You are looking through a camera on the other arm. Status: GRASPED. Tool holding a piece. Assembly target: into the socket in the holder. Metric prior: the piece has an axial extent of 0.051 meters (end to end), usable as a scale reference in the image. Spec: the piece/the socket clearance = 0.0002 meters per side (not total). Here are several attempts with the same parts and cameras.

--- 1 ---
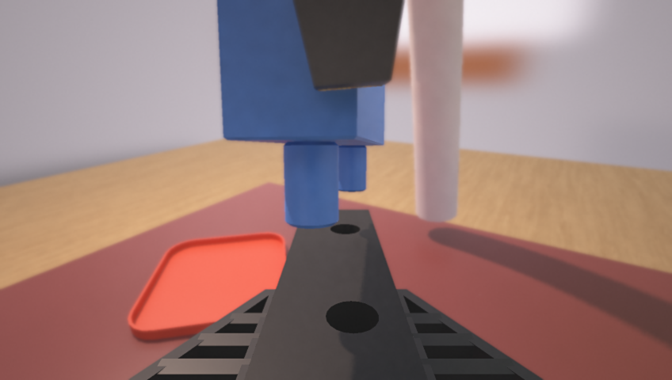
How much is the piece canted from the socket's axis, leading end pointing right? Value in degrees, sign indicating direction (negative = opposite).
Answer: 0

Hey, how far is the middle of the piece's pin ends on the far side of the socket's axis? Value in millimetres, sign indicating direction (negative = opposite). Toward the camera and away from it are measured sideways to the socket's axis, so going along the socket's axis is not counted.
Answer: 0.7

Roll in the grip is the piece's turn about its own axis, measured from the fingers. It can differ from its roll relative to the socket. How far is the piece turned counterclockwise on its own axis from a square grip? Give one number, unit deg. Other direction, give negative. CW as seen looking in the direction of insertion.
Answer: -11

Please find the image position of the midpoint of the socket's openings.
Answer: [347, 260]

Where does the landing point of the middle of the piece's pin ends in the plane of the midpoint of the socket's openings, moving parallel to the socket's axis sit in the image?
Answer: [337, 259]

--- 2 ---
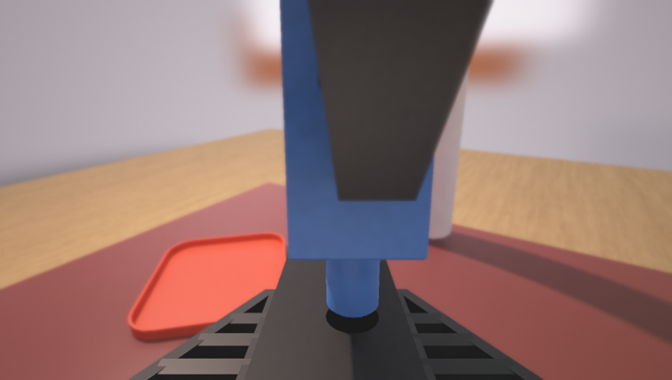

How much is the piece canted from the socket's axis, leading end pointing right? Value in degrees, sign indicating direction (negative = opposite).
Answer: 0

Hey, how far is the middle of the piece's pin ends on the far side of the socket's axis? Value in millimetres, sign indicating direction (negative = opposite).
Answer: 0.0

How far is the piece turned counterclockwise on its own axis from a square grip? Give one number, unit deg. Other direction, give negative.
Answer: 0

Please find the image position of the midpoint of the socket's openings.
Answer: [347, 260]

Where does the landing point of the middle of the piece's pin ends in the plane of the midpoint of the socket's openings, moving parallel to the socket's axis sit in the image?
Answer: [347, 260]

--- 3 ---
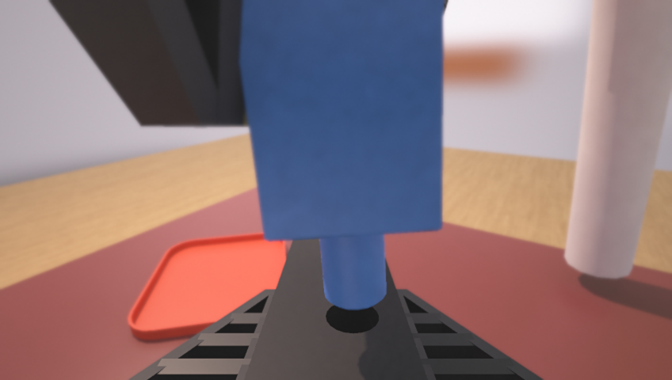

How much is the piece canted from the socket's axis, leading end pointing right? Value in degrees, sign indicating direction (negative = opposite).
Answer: 4

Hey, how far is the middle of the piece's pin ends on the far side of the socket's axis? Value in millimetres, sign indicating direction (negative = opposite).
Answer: -7.7

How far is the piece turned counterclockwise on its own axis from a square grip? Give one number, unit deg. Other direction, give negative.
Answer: 26

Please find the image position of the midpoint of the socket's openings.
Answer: [347, 260]

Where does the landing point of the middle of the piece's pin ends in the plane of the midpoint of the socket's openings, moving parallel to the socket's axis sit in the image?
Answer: [350, 275]

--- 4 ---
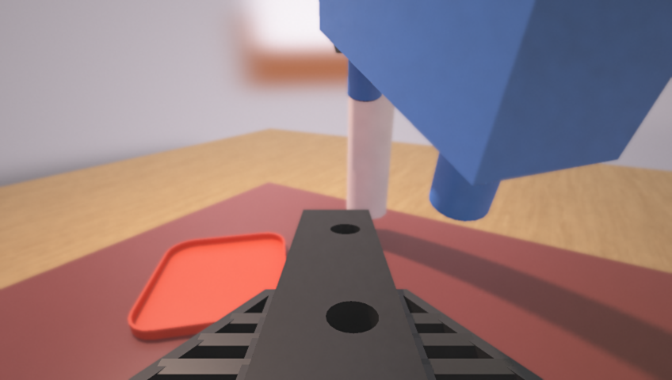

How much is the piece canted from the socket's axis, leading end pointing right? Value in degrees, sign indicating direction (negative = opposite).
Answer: -3

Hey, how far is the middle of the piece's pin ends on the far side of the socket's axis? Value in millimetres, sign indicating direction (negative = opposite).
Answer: -3.1

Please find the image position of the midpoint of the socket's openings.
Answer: [347, 260]

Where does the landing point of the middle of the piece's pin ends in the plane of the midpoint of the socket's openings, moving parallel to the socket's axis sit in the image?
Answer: [393, 268]

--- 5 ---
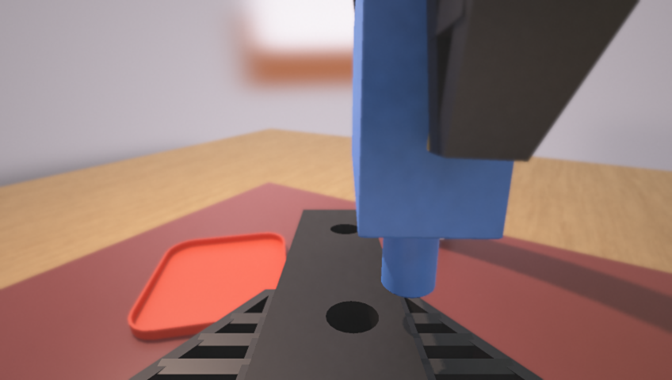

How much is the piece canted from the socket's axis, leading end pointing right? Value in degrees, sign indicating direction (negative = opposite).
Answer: 0

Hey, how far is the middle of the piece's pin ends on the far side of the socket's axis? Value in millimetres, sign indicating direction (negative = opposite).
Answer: 1.1

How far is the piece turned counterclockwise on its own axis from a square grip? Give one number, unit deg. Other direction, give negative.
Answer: -2

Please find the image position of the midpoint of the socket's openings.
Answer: [347, 260]

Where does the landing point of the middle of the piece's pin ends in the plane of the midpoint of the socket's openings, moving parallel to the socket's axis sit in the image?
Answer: [389, 260]

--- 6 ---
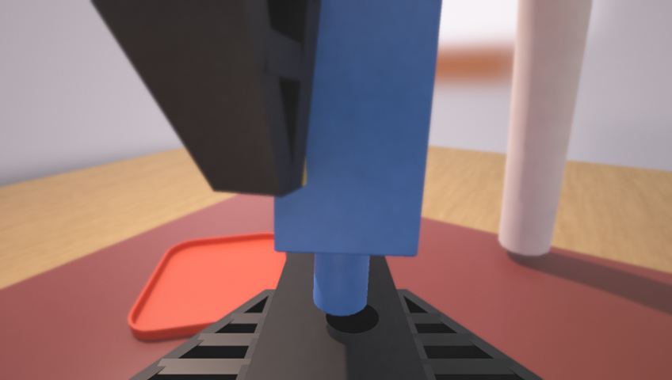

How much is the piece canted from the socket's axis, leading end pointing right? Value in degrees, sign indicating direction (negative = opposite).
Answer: -2

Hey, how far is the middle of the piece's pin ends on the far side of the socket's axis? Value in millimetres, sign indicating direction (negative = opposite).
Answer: -1.3

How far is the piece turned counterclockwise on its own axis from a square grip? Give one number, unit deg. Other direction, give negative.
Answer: 18

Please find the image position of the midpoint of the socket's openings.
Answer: [347, 260]

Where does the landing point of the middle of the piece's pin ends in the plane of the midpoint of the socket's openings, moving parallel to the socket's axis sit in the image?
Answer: [338, 262]

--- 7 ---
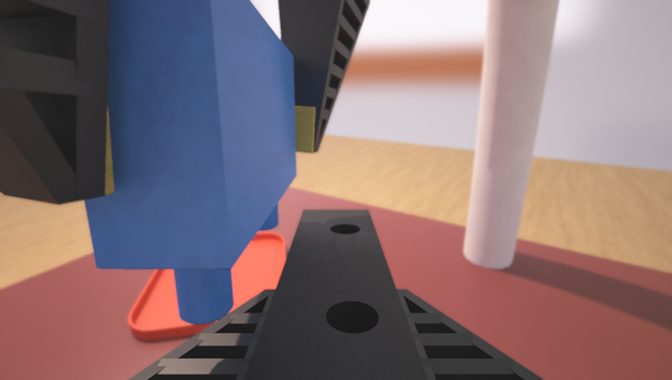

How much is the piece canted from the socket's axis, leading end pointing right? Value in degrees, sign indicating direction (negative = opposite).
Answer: 0

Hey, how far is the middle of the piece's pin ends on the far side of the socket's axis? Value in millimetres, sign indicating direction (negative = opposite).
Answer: 3.8

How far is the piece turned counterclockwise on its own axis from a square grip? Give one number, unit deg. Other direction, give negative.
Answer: 15

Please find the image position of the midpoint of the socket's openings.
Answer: [347, 260]

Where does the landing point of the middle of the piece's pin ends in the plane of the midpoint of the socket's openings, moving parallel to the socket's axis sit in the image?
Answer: [243, 259]

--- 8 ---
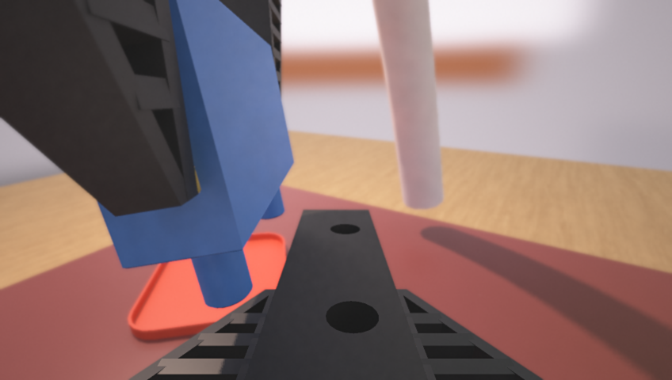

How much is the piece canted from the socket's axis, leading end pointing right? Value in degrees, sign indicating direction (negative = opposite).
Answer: 10

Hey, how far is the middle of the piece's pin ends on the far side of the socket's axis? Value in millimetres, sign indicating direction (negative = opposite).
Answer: 7.8

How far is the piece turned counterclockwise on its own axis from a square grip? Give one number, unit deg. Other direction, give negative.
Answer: 0

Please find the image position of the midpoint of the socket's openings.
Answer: [347, 260]

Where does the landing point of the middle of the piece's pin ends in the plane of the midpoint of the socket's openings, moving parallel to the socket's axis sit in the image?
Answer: [256, 251]
